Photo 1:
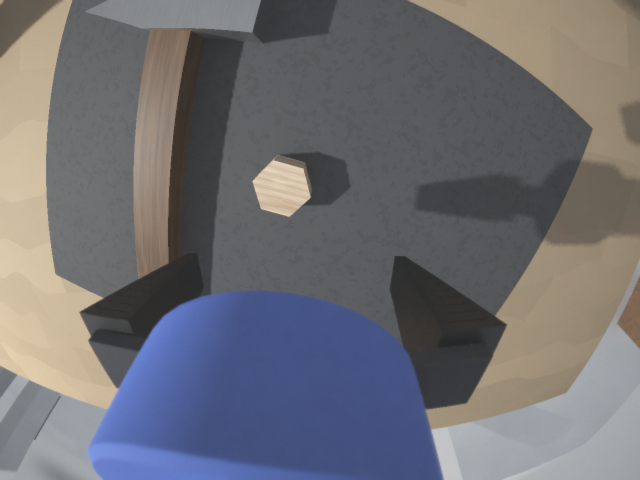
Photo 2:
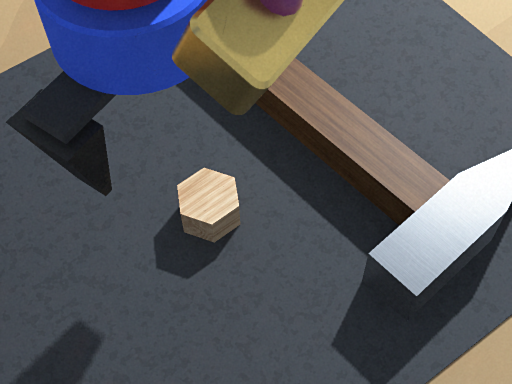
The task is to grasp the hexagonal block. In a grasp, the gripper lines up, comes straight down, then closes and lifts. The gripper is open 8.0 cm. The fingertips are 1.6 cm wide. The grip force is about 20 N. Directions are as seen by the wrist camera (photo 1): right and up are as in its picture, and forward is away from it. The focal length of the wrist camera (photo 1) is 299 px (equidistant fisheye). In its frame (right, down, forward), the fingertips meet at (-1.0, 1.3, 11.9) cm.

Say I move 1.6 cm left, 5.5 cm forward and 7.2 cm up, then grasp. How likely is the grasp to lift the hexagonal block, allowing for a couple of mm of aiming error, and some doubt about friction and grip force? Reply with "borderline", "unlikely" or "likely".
unlikely

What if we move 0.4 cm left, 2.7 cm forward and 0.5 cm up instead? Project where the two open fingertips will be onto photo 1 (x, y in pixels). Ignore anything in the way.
(212, 255) and (370, 257)

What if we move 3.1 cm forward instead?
(223, 265) and (377, 267)

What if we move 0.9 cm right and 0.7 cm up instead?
(219, 252) and (413, 254)

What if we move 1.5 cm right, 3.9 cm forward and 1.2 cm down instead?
(254, 285) and (401, 286)
